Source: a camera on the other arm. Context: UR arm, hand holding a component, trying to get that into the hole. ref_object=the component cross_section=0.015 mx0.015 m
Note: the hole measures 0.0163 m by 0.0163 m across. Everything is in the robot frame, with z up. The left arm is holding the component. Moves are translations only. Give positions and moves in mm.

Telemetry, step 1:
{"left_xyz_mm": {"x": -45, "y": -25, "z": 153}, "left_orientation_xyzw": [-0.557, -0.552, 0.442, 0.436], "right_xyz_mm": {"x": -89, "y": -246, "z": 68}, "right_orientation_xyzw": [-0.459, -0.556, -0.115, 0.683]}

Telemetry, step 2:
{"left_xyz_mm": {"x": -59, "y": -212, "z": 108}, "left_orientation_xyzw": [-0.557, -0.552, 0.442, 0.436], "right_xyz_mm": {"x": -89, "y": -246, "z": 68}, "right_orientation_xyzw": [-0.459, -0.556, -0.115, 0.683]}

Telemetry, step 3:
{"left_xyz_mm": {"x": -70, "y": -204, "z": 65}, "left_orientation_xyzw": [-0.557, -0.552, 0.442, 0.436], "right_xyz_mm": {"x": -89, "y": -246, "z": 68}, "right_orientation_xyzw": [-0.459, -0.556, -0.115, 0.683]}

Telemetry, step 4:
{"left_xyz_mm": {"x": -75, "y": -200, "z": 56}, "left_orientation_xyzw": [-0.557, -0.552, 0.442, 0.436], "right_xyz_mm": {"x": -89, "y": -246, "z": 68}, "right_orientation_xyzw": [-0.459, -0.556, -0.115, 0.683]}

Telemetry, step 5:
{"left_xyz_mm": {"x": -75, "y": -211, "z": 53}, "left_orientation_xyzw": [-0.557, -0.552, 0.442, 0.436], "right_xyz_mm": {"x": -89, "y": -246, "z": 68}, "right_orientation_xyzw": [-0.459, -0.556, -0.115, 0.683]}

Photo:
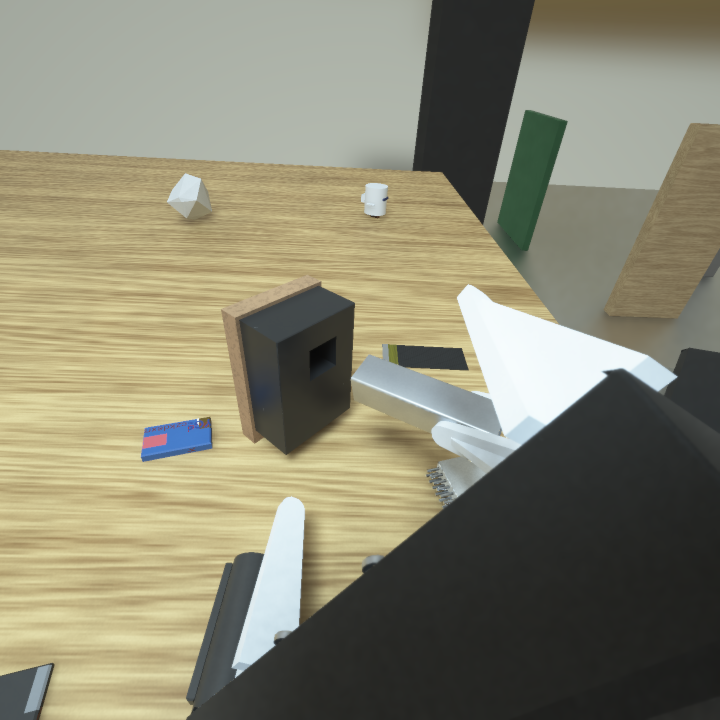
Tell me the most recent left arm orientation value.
[-0.557, -0.552, 0.442, 0.436]

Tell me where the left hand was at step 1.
{"x": -45, "y": -25, "z": 153}
